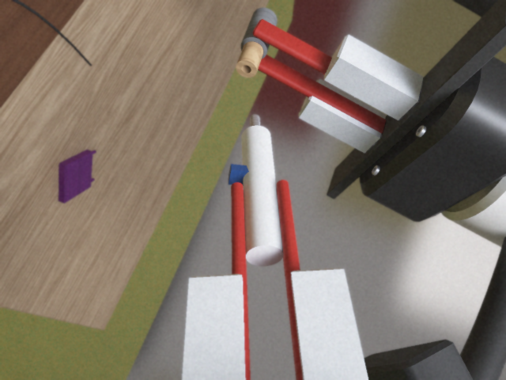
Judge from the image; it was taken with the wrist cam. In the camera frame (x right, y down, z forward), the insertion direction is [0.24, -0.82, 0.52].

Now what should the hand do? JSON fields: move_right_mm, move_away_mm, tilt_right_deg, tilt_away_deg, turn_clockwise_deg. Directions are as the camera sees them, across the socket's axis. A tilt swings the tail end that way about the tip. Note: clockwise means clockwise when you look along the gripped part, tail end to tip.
{"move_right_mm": -10.0, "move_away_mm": 0.1, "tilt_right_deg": -13, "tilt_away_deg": 14, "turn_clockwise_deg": 0}
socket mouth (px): (246, 69)
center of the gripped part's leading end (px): (254, 118)
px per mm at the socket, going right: 2.3
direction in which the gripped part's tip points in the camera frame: [-0.04, -0.74, 0.67]
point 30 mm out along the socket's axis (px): (227, 119)
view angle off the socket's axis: 43°
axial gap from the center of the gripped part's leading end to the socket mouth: 24.9 mm
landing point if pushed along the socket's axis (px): (267, 76)
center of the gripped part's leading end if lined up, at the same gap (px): (231, 109)
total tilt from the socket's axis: 19°
